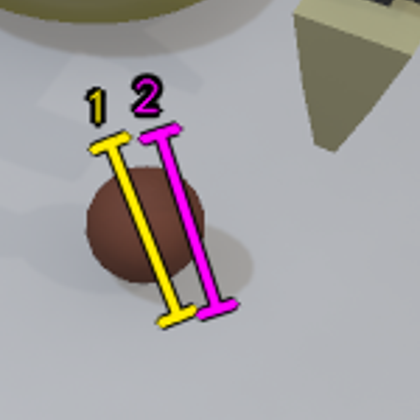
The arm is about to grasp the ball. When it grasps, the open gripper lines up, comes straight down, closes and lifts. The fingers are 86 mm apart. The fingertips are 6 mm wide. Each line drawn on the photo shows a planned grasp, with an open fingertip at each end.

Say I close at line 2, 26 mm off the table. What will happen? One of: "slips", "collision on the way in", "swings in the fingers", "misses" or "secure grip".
slips
